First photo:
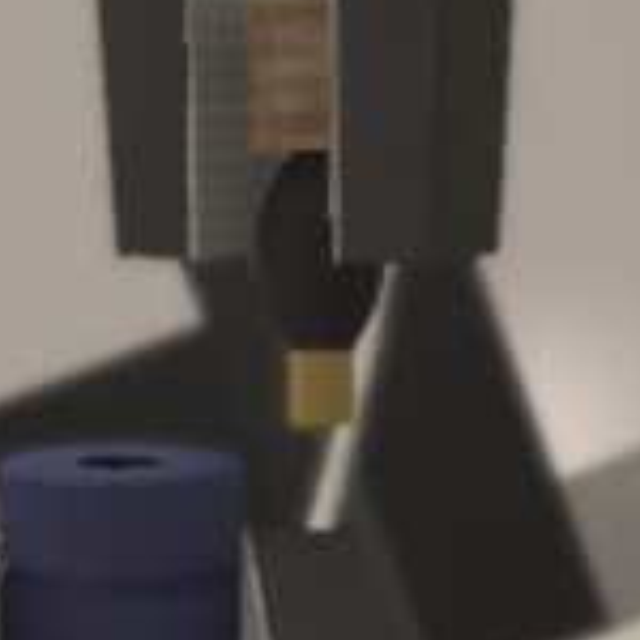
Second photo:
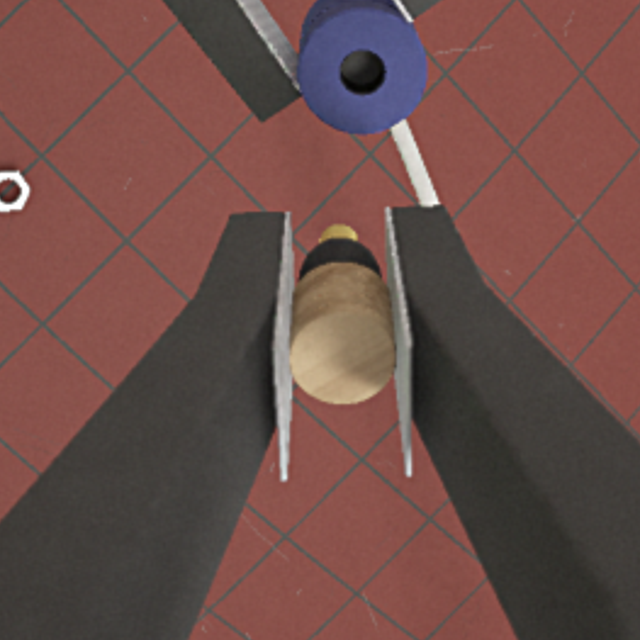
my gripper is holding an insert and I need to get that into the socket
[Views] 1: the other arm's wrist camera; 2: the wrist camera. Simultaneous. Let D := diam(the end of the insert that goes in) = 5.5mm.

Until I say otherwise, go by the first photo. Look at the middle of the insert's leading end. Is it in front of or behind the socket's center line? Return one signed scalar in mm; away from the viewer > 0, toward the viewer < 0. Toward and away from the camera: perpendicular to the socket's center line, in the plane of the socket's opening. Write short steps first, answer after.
The first photo: tip at (321, 422), socket at (119, 461)
The second photo: tip at (338, 241), socket at (362, 72)
Let g be the gap along the axis, d the offset away from the first photo's camera, and s the offset to the right in the first photo
s ≈ 16.2 mm
In the first photo it looks 3.1 mm out along the axis: 0.99 g + 0.15 d - 0.01 s = 3.1
In the second photo it looks 24.1 mm out along the axis: 0.24 g + 0.89 d + 0.38 s = 24.1
Solving: g = 0.3 mm, d = 20.1 mm
Answer: 20.1
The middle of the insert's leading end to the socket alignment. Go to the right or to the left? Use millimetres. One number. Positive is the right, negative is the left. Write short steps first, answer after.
Tip at (321, 422), socket at (119, 461)
Gap along the axis ≈ 0.2 mm
Pushed straight in, it lands at (321, 424)
Its miss has a component of 201.6 px to the right
Scale that way ≈ 12.41 px/mm
Offset = 201.6 / 12.41 = 16.2 mm
Answer: -16.2
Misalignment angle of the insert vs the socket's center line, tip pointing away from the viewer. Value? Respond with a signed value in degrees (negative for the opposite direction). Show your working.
If it were straight, the insert would be seen about 82° from end-on
It's seen about 82° from end-on
Its rear end leans 82 - 82 = 0°
Answer: 0
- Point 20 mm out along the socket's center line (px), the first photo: (116, 196)
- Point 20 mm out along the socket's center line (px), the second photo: (368, 111)
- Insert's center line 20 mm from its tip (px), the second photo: (340, 298)
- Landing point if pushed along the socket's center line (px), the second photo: (338, 240)
